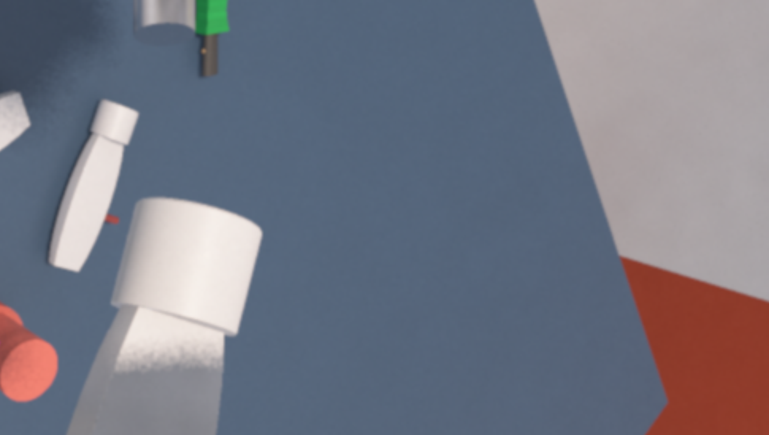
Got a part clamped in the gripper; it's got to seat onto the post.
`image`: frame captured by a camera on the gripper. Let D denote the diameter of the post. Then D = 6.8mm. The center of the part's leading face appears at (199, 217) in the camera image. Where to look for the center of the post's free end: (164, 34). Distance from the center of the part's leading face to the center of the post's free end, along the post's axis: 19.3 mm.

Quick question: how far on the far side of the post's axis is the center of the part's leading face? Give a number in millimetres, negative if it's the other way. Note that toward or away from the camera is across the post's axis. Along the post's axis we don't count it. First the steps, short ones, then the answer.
Leading end at (199, 217), post at (164, 34)
Gap along the axis ≈ 19.3 mm
Pushed straight on, it lands at (196, 48)
Its miss has a component of 15.3 px away from the camera
Scale that way ≈ 3.31 px/mm
Offset = 15.3 / 3.31 = 4.6 mm
So: 4.6
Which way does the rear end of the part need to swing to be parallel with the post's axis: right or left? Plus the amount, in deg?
15° right
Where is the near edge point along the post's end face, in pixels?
(163, 22)
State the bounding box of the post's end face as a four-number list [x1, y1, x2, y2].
[133, 22, 195, 45]
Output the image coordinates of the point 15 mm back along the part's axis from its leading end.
(166, 345)
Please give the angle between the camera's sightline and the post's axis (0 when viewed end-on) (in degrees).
69
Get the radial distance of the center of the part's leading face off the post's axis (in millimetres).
5.8
